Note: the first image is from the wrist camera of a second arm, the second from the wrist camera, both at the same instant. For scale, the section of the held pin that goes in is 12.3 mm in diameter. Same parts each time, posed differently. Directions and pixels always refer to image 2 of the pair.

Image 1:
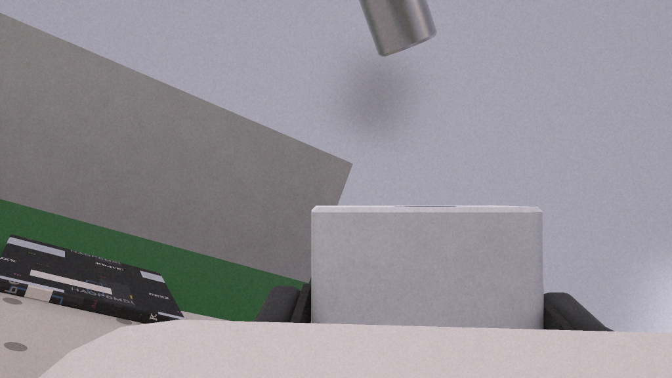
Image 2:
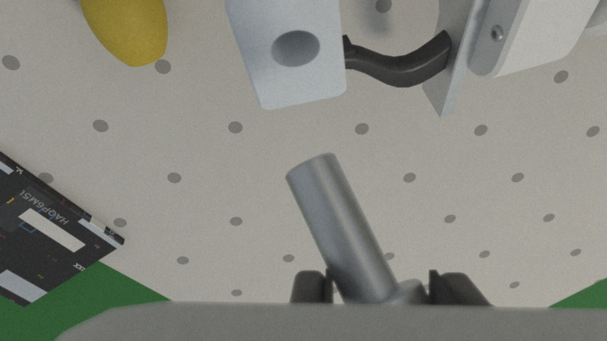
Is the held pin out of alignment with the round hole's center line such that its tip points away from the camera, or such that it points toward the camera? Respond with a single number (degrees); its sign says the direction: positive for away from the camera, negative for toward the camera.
-22

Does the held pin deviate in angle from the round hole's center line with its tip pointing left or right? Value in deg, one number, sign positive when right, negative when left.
-15

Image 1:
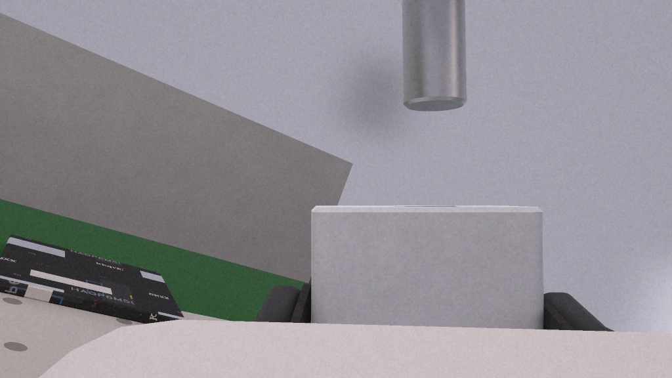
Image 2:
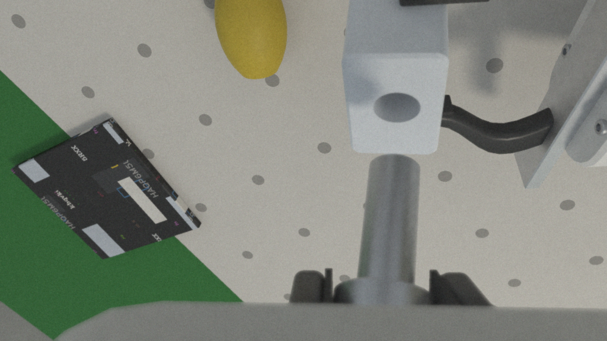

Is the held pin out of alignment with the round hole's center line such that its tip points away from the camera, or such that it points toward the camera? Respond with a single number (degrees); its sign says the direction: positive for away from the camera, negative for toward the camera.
0

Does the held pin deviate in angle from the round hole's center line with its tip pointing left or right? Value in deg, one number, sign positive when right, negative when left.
2

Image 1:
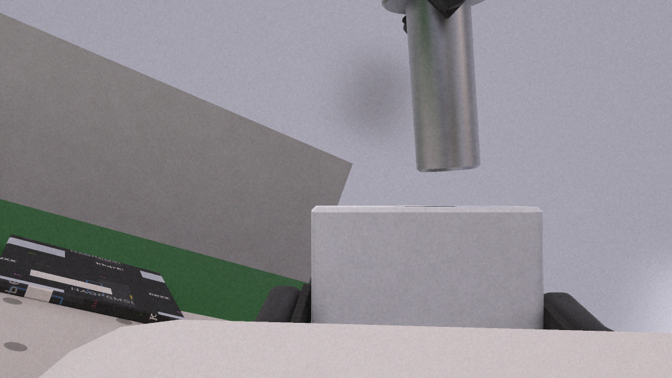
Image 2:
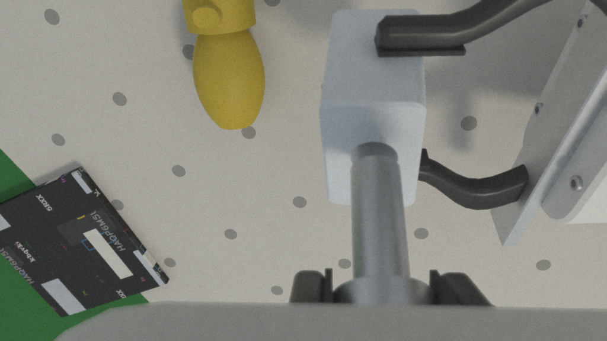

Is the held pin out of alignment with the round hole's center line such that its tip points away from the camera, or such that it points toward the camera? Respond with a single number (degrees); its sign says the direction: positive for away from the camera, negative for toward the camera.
-5

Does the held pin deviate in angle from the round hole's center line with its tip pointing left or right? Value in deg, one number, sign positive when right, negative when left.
-5

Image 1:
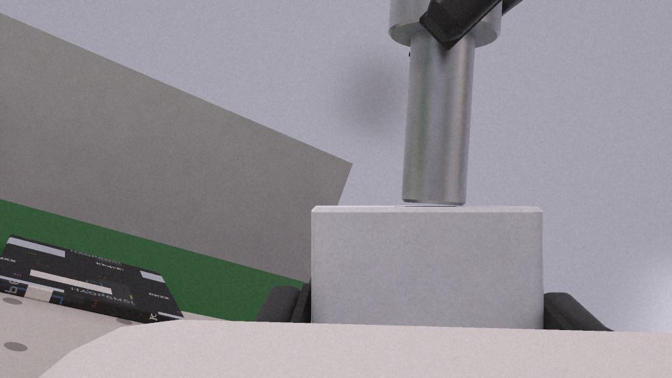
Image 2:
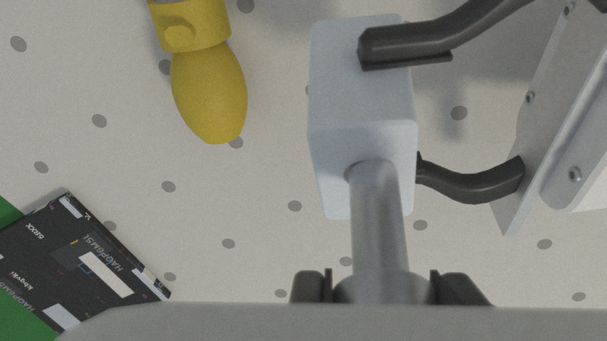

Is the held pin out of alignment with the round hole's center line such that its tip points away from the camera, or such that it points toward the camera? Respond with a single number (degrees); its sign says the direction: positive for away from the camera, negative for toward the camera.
3

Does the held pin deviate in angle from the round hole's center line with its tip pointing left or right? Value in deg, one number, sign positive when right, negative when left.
-1

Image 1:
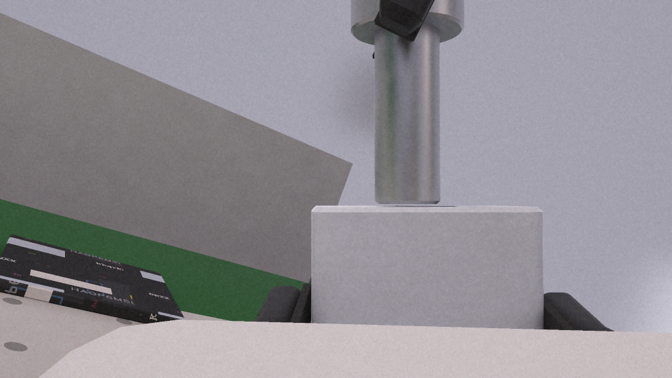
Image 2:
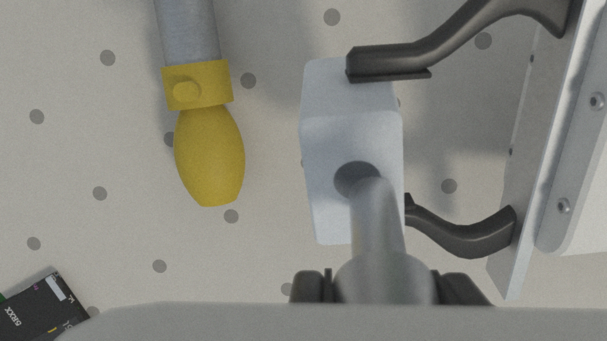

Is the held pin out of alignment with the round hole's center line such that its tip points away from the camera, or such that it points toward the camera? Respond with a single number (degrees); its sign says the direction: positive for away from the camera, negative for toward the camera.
0

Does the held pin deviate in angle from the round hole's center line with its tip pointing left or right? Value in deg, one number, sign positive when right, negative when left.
0

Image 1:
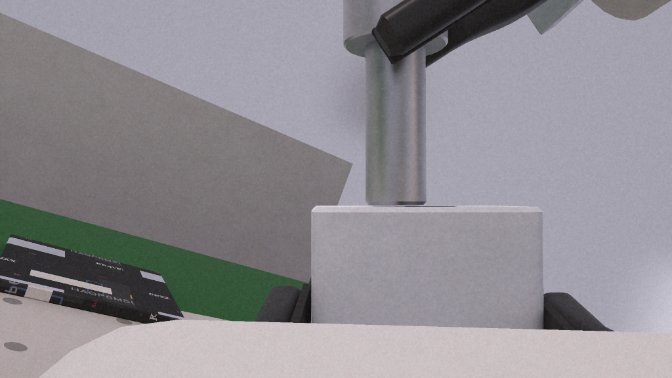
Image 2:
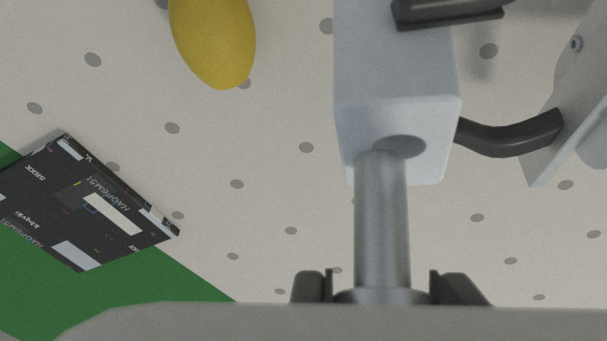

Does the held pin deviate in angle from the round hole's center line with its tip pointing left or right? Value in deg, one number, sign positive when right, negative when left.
1
